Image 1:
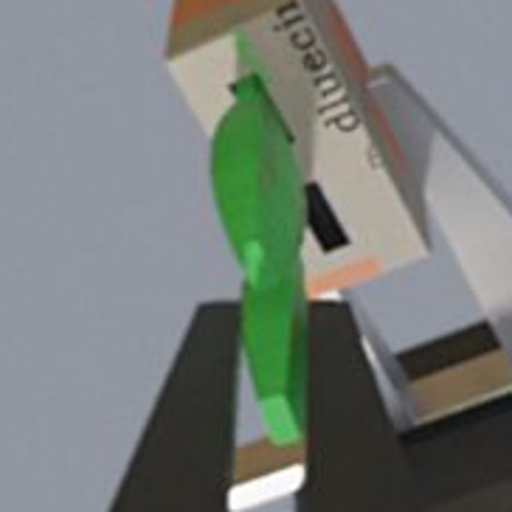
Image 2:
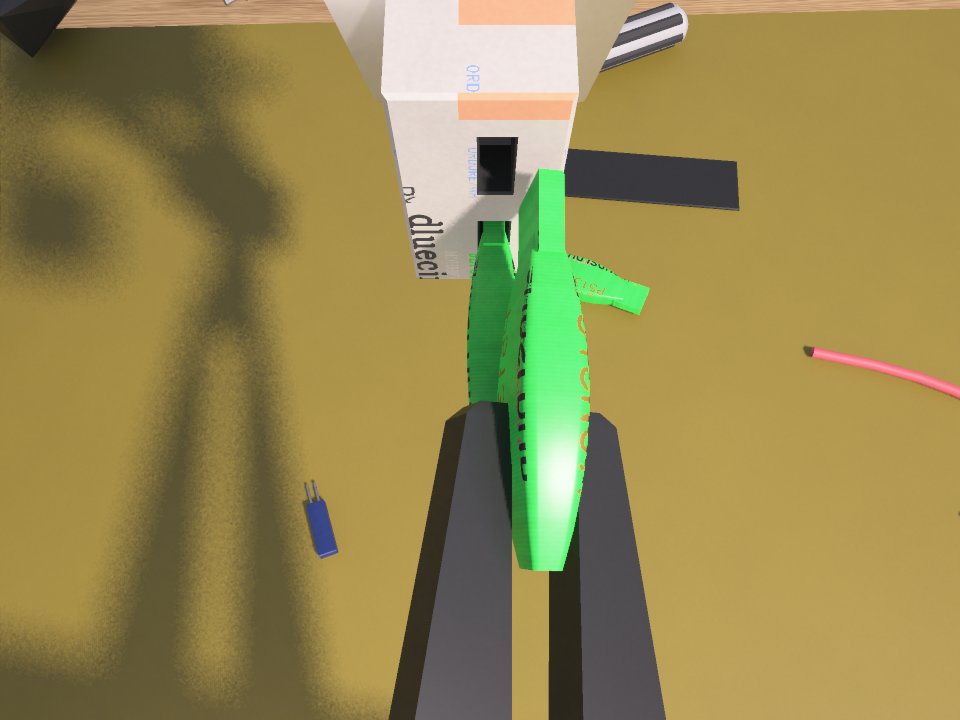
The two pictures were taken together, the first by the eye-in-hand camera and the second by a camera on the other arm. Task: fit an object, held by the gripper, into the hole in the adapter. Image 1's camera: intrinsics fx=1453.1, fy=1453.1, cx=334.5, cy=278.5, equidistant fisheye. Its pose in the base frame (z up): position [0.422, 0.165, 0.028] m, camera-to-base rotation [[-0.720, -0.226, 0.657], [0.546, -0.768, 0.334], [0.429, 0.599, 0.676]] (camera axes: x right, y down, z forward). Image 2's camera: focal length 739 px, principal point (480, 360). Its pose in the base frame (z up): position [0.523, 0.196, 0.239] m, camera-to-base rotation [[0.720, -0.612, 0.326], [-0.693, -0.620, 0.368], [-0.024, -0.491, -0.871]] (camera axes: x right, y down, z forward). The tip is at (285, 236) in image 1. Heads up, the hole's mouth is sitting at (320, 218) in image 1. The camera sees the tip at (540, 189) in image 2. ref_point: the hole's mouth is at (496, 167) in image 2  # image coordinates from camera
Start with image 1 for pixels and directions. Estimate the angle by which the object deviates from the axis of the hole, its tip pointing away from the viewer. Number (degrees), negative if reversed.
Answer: 4.3
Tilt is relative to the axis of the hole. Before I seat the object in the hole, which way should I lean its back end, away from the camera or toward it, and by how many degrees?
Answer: Away from the camera, by 4.3 degrees.
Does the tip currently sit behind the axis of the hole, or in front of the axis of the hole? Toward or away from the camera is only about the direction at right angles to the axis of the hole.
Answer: behind
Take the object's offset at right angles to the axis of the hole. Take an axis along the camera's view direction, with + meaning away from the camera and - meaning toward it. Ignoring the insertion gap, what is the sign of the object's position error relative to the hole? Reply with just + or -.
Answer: +
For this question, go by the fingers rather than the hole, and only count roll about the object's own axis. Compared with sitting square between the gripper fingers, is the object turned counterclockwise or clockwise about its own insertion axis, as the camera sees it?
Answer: Counterclockwise
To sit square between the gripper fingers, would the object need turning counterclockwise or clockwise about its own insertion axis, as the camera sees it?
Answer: Clockwise
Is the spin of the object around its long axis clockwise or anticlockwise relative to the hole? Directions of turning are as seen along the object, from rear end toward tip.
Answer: clockwise
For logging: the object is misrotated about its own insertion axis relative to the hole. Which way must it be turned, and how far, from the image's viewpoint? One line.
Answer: counterclockwise 9.6 degrees
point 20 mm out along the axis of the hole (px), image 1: (322, 296)
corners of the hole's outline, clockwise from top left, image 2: (479, 138), (515, 138), (511, 193), (479, 193)
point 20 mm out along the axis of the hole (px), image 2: (497, 315)
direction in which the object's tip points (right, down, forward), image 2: [0.02, -0.97, 0.24]
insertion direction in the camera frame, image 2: [0.00, -0.95, 0.32]
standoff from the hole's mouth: 3 mm
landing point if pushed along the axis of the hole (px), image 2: (539, 171)
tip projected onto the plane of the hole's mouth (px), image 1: (285, 226)
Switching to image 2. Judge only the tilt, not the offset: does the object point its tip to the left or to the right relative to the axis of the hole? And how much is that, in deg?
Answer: 1.4 deg right
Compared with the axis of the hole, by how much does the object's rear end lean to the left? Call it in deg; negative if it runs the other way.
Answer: 1.4
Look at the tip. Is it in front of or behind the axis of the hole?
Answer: behind
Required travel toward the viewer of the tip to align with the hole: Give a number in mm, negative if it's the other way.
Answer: 1
